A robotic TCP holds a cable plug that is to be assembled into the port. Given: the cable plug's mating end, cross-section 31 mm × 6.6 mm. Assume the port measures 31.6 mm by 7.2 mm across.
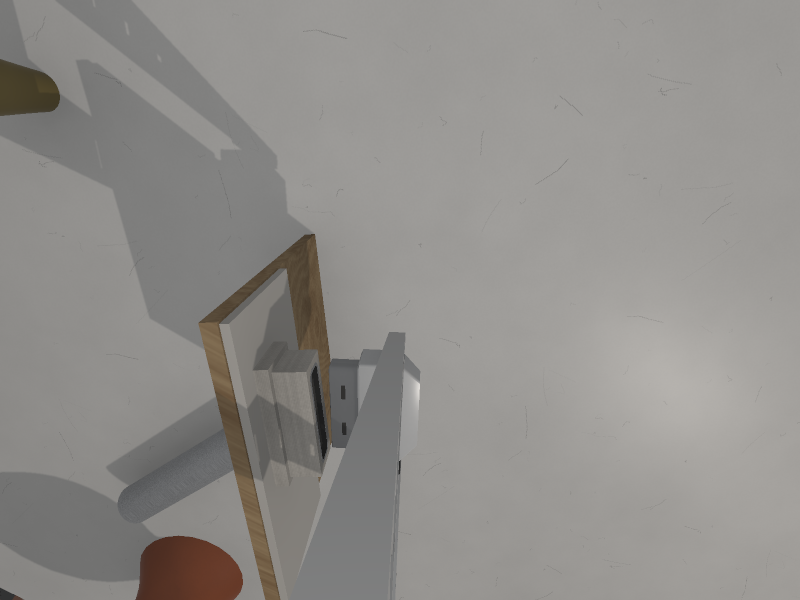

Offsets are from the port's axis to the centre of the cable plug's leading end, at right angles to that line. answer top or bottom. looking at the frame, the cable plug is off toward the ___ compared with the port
top

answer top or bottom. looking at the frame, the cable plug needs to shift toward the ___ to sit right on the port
bottom

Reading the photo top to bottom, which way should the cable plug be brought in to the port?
Toward the bottom

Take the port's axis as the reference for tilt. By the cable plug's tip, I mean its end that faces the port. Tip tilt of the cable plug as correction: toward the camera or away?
As correction, the tip should be tilted 2° away from the camera.

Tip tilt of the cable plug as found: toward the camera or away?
As found, the tip is tilted 2° toward the camera.

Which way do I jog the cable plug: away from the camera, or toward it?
toward

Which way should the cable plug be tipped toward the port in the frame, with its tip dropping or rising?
dropping

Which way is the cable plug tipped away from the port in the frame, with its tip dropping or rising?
rising
